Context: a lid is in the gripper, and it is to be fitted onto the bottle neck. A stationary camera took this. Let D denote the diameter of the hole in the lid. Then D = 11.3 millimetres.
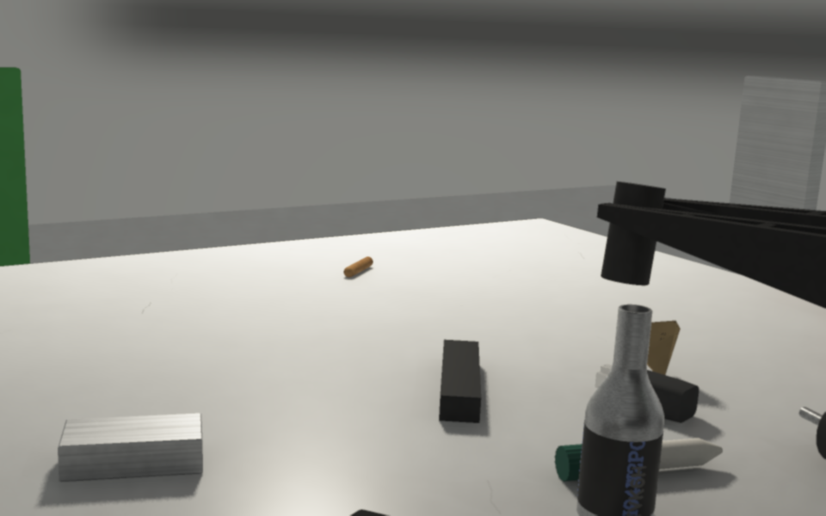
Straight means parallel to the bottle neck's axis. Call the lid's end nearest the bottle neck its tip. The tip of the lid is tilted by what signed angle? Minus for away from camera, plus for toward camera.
+7°
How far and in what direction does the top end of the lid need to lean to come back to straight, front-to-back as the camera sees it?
7° toward the camera
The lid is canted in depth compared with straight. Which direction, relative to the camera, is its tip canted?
Toward the camera
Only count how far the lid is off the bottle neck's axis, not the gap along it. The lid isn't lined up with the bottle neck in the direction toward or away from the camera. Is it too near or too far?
Too near
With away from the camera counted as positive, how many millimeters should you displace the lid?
8 mm
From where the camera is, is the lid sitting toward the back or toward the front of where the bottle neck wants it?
front
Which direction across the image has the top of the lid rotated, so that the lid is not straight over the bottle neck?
Right
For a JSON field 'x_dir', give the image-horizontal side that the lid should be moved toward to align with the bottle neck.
right
